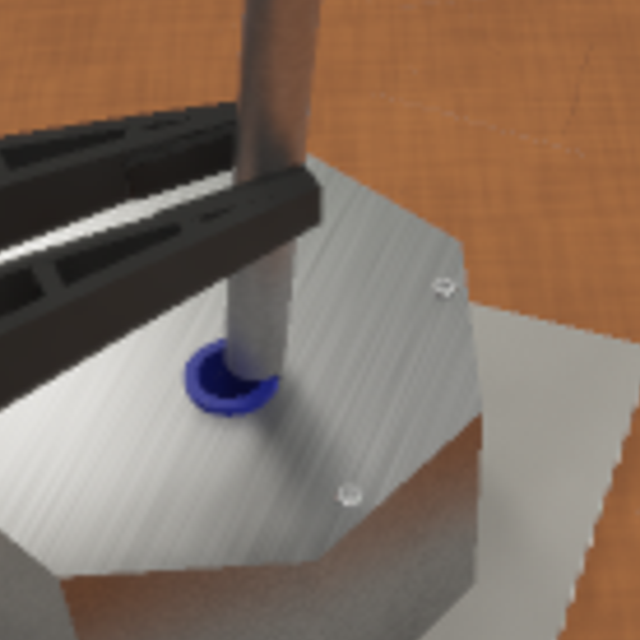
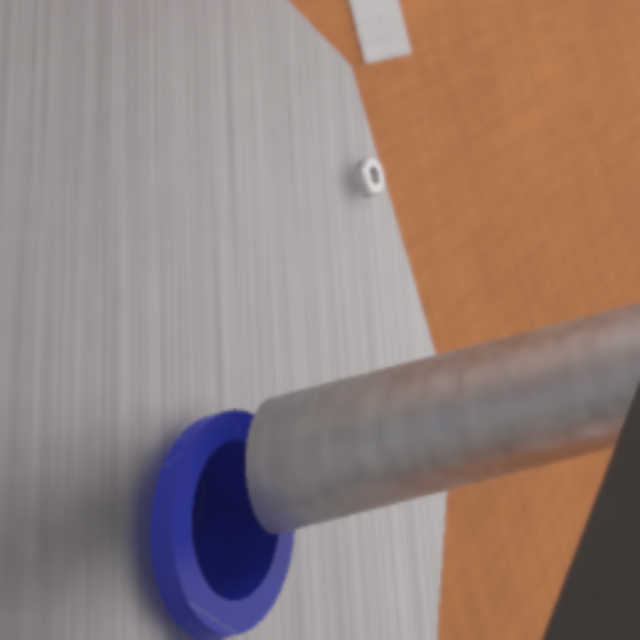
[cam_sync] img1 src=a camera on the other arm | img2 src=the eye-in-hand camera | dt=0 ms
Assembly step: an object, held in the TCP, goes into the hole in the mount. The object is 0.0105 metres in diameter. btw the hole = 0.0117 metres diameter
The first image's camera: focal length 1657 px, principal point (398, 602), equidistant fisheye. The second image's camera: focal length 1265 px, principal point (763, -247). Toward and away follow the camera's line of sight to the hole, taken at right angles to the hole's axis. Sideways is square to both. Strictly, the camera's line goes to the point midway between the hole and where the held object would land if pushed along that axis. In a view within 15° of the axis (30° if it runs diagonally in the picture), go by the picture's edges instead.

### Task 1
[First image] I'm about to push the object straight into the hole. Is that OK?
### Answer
Not yet. Swing the object's back end 6° to the left and 4° further from the camera, pivoting on its tip. Move the object 4.4 mm to the left and 1.5 mm nearer to the camera. Then slide it straight in.
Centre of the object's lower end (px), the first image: (254, 356)
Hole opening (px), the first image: (230, 372)
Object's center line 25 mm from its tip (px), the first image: (261, 257)
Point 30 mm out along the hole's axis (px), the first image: (214, 245)
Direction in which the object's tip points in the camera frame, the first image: [-0.11, 0.50, 0.86]
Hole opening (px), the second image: (237, 517)
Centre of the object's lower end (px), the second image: (276, 463)
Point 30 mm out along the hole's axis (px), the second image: (572, 422)
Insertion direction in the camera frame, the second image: [-0.94, 0.33, 0.12]
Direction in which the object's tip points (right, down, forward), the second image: [-0.97, 0.25, 0.01]
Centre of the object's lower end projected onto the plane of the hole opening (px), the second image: (259, 468)
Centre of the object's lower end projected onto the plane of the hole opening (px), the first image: (255, 362)
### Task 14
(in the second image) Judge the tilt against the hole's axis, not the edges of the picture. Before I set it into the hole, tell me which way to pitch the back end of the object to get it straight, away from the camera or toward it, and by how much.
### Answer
Toward the camera by 8°
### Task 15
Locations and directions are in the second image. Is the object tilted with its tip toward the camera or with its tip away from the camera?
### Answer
It's tilted 8° with its tip toward the camera.
